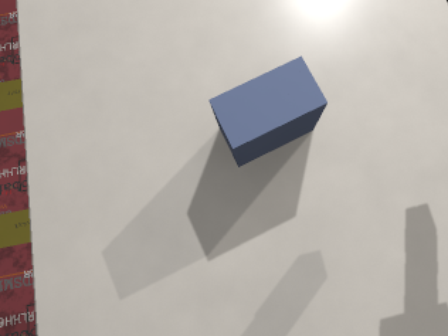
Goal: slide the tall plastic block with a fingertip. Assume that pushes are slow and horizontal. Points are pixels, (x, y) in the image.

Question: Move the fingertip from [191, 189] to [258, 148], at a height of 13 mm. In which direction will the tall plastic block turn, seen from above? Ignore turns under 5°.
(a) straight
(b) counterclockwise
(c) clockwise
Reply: b
